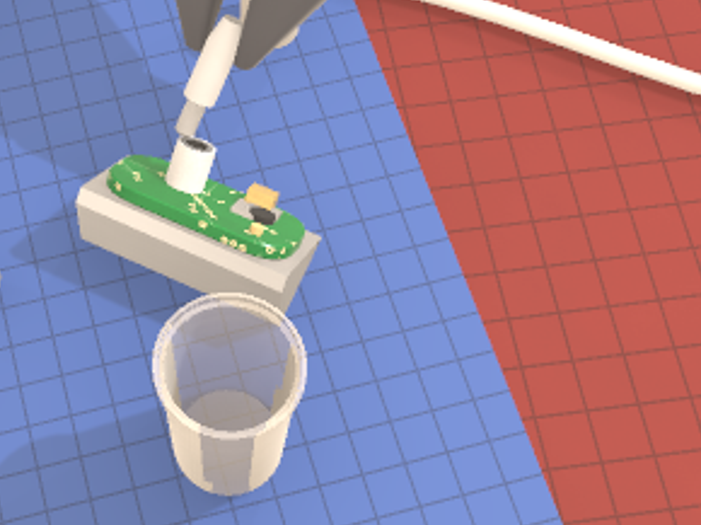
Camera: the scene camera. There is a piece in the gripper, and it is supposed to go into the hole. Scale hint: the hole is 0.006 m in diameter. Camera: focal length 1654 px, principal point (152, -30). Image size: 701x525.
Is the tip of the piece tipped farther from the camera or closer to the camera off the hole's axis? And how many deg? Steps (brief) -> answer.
If it were straight, the piece would be seen about 71° from end-on
It's seen about 69° from end-on
Its rear end leans 71 - 69 = 2° closer to the camera, so its tip points farther from the camera
So: farther, 2°
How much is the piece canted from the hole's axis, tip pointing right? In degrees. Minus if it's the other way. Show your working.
Tip at (183, 133)
30 mm back along its center line: (226, 37)
If it were straight, that would be at (215, 31)
The difference has a component of 11.8 px right
At about 3.76 px/mm, that's 11.8 / 3.76 = 3.1 mm
Its rear end leans asin(3.1 / 30) = 6° that way, so its tip points left
So: -6
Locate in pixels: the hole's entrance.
(196, 144)
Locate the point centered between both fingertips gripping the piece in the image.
(218, 58)
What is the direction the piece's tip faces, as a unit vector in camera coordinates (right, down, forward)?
[-0.38, 0.88, 0.28]
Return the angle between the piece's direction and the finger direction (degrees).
7°
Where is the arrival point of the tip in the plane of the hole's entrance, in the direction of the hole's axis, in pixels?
(182, 138)
